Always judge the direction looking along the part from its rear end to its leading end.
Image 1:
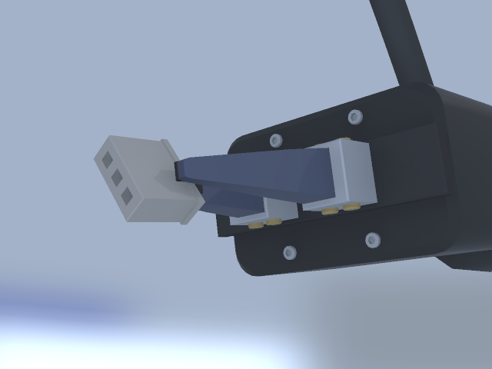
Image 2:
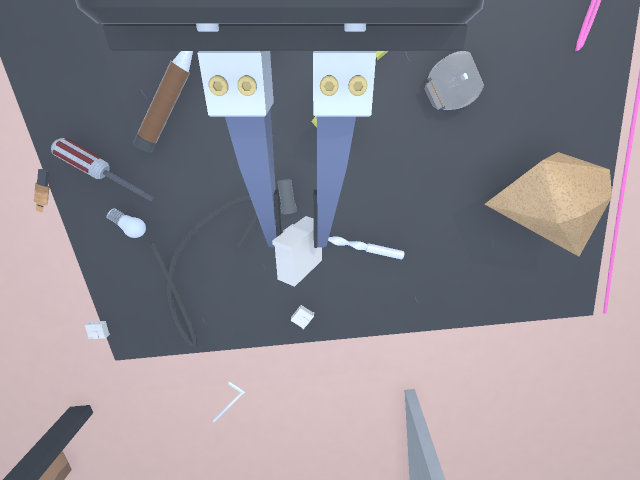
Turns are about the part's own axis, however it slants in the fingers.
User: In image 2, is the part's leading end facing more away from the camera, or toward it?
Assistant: away
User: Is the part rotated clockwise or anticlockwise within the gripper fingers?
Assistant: clockwise
